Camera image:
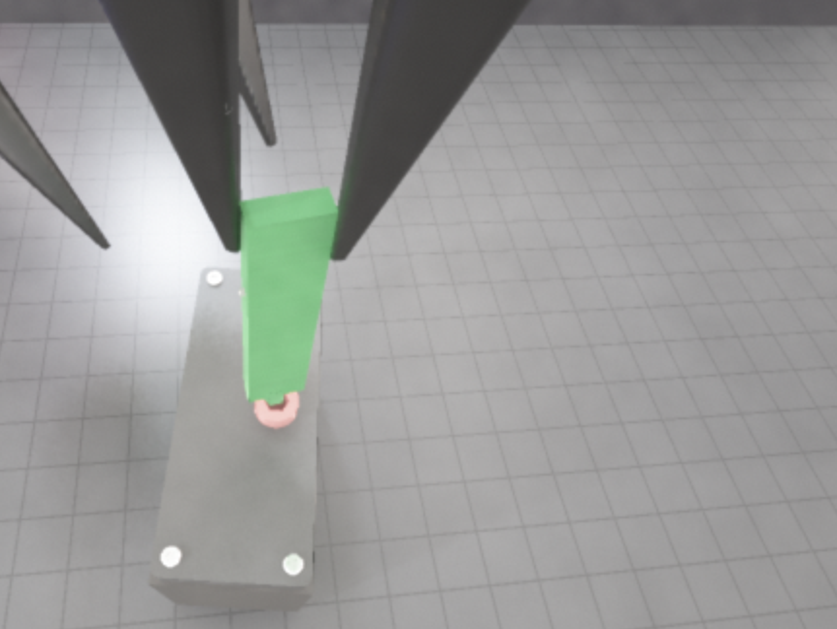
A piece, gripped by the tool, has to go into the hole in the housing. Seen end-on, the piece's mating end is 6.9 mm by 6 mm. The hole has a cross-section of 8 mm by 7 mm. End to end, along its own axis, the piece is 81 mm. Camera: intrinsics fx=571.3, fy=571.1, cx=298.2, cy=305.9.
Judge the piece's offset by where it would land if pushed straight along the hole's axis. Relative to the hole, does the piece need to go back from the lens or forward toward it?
Back from the lens, 4.7 mm.
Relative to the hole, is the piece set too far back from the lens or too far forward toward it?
Too far forward toward the lens, 4.7 mm.
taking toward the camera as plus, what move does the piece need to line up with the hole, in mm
-4.7 mm
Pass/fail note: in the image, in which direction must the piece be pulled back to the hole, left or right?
Right
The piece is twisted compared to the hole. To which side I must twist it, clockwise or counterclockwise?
Clockwise
